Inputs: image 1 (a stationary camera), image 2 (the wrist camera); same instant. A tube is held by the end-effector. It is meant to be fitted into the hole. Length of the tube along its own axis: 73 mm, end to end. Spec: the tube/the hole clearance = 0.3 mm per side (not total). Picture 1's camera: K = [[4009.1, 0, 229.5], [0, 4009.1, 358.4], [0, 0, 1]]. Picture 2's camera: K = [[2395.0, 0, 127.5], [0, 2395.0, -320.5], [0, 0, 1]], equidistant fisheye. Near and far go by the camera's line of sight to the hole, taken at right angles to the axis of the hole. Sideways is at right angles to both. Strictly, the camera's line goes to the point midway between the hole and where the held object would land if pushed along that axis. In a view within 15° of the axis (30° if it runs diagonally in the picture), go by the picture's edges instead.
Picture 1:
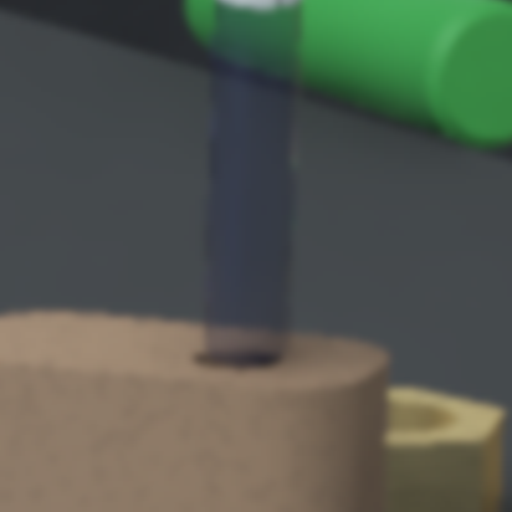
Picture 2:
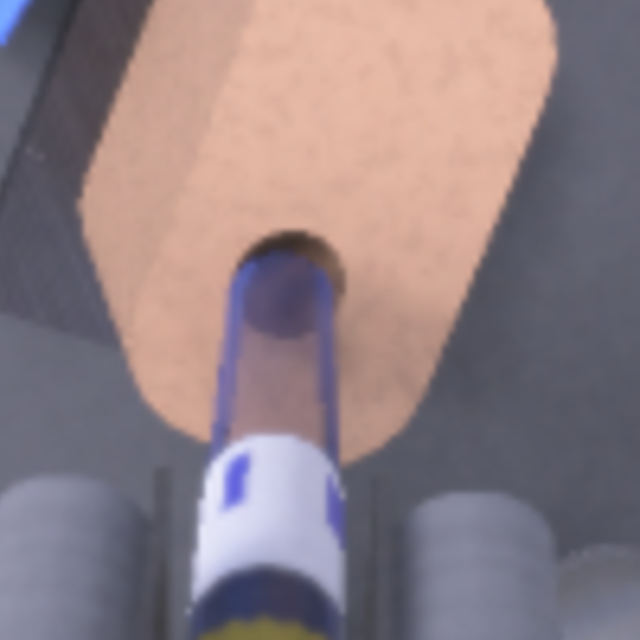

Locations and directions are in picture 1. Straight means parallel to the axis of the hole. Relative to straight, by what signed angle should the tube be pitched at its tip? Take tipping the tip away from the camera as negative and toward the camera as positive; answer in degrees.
+11°
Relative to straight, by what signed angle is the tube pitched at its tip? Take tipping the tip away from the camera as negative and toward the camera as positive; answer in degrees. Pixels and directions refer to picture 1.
-11°
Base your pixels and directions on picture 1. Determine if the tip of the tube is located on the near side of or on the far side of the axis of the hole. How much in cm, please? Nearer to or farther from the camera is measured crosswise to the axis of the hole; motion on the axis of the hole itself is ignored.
0.07 cm to the near side
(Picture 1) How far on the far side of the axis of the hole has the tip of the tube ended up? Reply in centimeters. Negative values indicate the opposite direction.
-0.07
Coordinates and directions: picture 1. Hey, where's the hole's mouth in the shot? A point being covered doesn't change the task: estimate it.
[236, 359]
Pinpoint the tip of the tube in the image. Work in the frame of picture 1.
[245, 352]
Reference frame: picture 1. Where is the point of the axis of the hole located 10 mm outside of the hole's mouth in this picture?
[238, 257]
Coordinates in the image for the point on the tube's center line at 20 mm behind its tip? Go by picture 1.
[252, 156]
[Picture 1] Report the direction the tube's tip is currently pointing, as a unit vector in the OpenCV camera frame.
[-0.03, 0.91, 0.41]
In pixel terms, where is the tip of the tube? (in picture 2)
[281, 300]
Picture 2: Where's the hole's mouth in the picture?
[288, 285]
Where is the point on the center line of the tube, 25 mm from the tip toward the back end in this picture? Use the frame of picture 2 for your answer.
[275, 426]
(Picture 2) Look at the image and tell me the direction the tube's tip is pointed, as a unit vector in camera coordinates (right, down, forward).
[0.08, -0.07, 0.99]
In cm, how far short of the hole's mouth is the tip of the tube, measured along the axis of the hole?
0.09 cm
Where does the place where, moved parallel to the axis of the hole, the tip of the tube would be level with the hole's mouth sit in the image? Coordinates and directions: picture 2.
[279, 296]
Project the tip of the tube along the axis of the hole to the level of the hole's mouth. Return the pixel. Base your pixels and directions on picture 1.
[245, 361]
